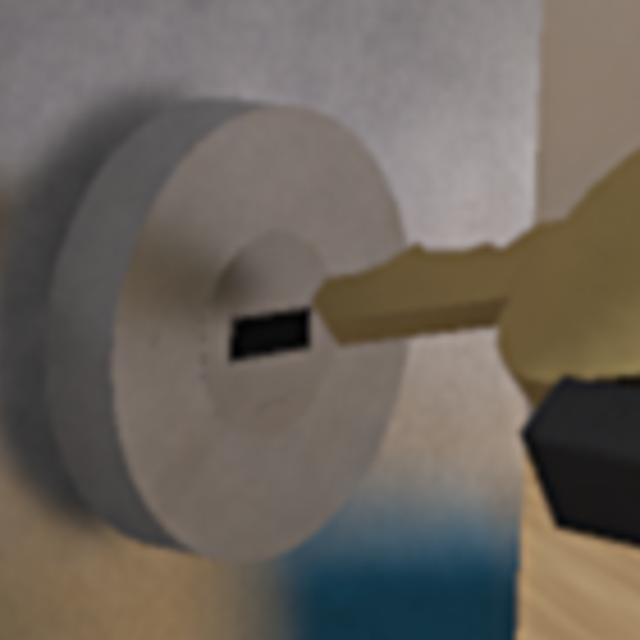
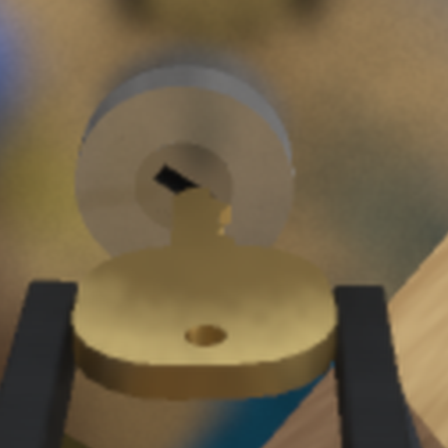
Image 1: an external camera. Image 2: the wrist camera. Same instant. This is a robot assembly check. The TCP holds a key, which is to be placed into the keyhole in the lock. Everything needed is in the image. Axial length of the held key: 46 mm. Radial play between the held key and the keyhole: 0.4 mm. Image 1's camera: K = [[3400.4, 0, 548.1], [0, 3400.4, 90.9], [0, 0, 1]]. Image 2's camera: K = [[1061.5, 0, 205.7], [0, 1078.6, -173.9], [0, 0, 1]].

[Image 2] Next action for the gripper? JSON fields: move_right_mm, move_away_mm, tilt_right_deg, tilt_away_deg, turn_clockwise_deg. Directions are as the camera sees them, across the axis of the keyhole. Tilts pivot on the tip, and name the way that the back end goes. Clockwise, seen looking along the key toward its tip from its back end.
{"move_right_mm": -2.5, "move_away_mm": 1.3, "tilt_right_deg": -2, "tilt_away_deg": 14, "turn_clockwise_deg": 36}
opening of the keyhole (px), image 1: (270, 333)
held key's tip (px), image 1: (326, 300)
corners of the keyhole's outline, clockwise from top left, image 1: (229, 318), (311, 305), (310, 349), (228, 362)
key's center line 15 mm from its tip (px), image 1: (496, 277)
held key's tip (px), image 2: (201, 195)
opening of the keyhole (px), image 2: (183, 187)
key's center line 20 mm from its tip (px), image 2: (203, 259)
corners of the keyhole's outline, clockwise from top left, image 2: (164, 163), (214, 195), (202, 210), (152, 179)
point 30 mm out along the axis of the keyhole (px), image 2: (169, 350)
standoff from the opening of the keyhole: 3.4 mm
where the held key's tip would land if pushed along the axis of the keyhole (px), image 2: (202, 179)
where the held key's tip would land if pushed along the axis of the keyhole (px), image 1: (286, 294)
